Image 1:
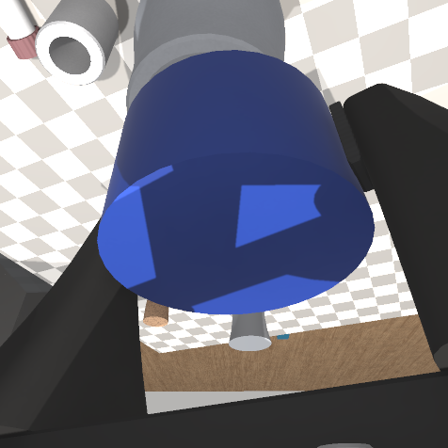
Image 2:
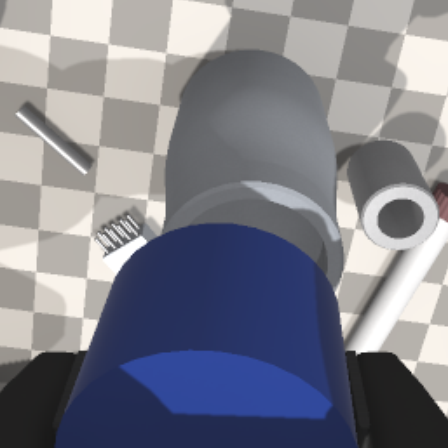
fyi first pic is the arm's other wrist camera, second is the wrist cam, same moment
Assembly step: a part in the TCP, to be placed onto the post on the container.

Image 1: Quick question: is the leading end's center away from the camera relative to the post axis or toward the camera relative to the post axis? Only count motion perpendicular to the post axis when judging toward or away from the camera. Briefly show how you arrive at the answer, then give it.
Image 1: leading end at (226, 148), post at (207, 115)
Image 2: leading end at (223, 320), post at (250, 265)
Let g be the gap along the axis, d the offset away from image 1's camera, and s the offset to the right in image 1
s ≈ 4.8 mm
In image 1 it looks 7.3 mm out along the axis: 0.59 g + 0.81 d - 0.03 s = 7.3
In image 2 it looks 10.4 mm out along the axis: 0.64 g - 0.64 d - 0.41 s = 10.4
Solving: g = 16.5 mm, d = -2.8 mm
Answer: toward
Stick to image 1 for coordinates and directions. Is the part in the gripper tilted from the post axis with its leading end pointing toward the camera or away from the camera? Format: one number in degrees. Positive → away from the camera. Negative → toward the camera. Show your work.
Leading end at (226, 148)
20 mm back along its center line: (231, 214)
If it were straight, that would be at (228, 216)
The difference has a component of 1.5 px toward the camera
At about 3.22 px/mm, that's 1.5 / 3.22 = 0.5 mm
Its tail end leans asin(0.5 / 20) = 1° that way, so its leading end points away from the camera
Answer: 1
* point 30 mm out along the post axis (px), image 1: (205, 200)
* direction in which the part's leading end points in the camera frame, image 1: [-0.02, -0.73, 0.69]
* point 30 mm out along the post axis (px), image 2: (250, 380)
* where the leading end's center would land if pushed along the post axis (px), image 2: (226, 264)
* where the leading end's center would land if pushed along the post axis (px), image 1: (225, 106)
